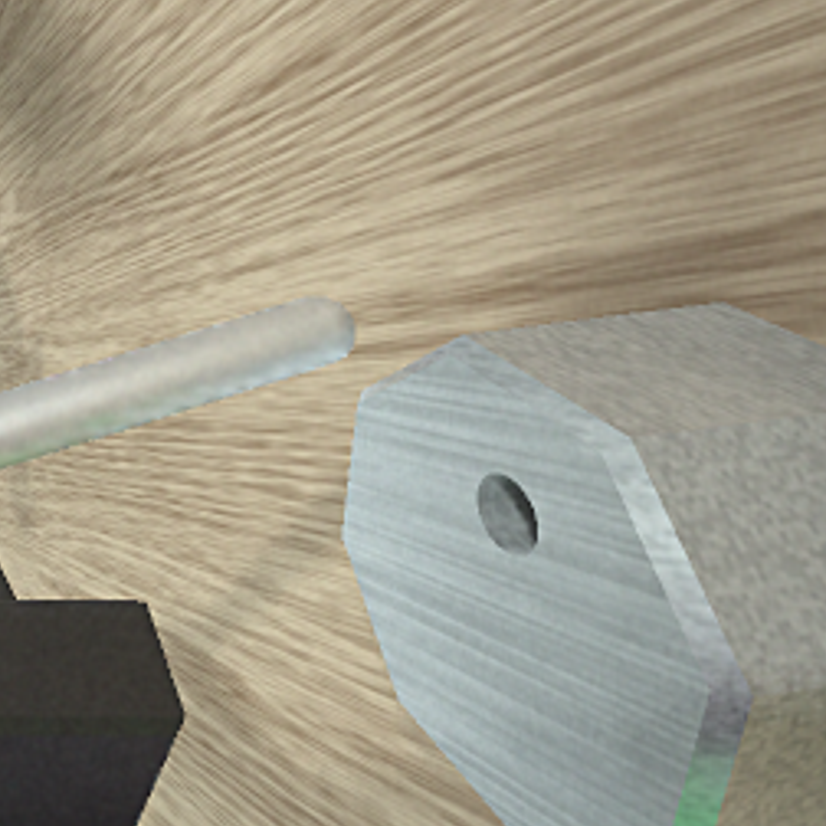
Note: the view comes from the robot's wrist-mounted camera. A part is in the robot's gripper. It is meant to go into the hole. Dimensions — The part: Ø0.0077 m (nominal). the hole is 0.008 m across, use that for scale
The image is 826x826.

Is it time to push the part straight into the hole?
Not yet. Swing the part's tail end 10° up in the image, pivoting on its tip. Move the part 21.4 mm down in the image and 6.7 mm toward the camera. Then guide it straight in.
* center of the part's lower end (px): [347, 320]
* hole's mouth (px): [506, 514]
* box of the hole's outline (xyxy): [477, 473, 538, 556]
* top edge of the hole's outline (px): [494, 473]
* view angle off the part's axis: 59°
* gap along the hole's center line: 6.7 mm
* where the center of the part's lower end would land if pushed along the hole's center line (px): [406, 313]
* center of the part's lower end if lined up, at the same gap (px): [440, 522]
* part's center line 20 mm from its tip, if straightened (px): [168, 342]
